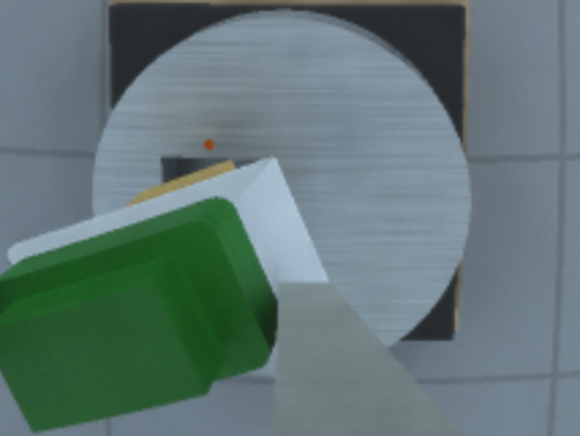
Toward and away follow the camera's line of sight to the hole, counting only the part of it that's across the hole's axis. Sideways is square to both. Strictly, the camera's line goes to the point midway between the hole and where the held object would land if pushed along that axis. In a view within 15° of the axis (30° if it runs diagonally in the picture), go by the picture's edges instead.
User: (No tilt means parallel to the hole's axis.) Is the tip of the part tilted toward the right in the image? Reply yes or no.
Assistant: yes

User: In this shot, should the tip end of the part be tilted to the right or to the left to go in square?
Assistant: It should be tilted to the left.

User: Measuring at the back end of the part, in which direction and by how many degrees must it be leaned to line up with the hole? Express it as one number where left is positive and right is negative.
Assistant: -5°

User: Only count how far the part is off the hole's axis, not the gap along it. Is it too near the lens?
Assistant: Yes

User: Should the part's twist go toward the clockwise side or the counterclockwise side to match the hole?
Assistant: clockwise

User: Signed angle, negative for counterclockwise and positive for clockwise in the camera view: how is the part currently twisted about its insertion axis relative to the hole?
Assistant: -23°

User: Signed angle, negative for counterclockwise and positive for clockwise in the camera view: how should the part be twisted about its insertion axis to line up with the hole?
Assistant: 23°

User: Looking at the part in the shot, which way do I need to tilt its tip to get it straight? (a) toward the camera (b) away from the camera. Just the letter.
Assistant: b
